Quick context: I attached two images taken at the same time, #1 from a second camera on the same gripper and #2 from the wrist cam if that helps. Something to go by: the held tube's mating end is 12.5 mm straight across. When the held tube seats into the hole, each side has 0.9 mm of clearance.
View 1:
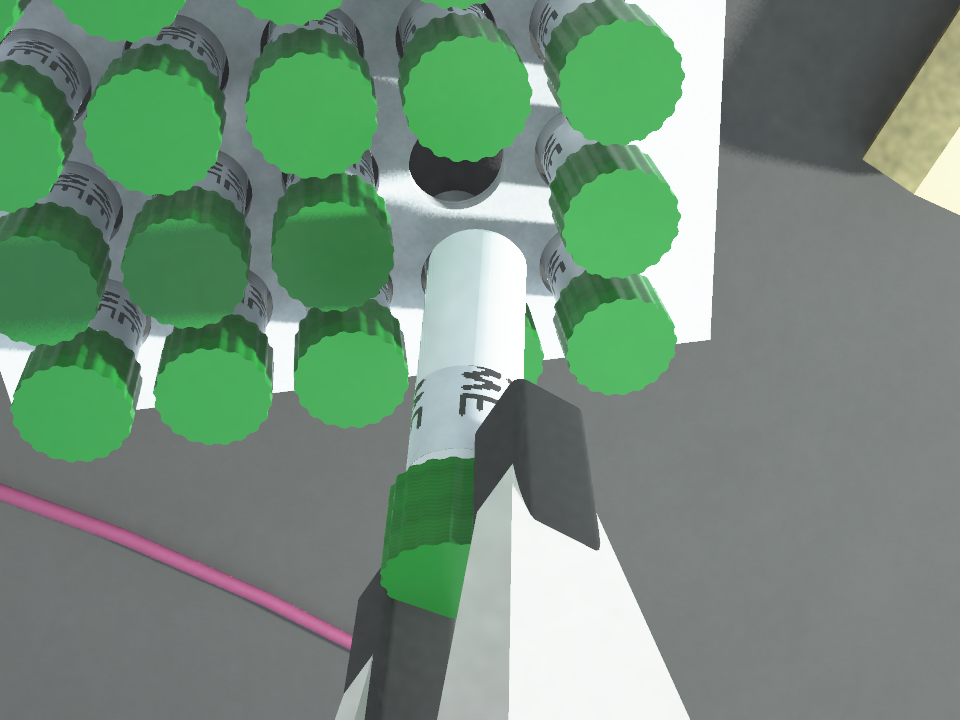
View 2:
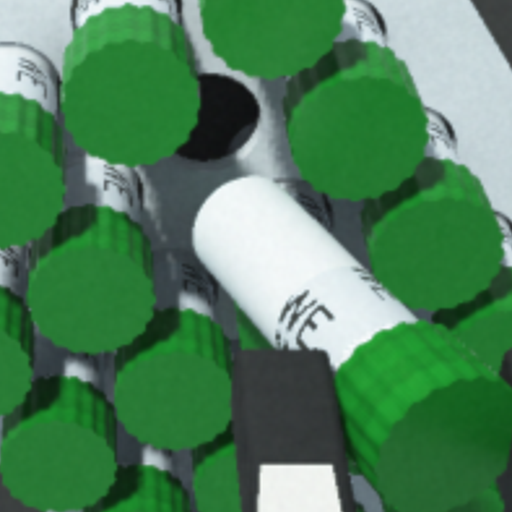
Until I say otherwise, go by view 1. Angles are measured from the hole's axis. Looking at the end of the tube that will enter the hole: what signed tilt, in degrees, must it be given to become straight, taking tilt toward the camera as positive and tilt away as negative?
-16°
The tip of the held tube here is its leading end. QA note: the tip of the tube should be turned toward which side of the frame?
Left
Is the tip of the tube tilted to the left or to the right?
The tip is tilted to the right.
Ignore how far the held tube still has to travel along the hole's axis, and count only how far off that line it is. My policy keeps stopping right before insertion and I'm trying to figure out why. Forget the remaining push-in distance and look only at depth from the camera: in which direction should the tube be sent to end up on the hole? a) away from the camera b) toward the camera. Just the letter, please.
b
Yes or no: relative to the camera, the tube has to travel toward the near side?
Yes
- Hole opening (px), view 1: (457, 165)
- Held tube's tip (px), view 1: (477, 261)
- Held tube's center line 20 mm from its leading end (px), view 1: (469, 381)
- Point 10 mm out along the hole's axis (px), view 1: (464, 191)
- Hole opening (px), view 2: (207, 123)
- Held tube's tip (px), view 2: (239, 222)
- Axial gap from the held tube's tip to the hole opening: 27.4 mm
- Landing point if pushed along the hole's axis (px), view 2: (223, 116)
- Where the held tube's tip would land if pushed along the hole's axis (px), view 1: (455, 179)
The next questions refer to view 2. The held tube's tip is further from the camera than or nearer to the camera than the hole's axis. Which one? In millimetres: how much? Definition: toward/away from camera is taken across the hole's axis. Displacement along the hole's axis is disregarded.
0.6 mm nearer
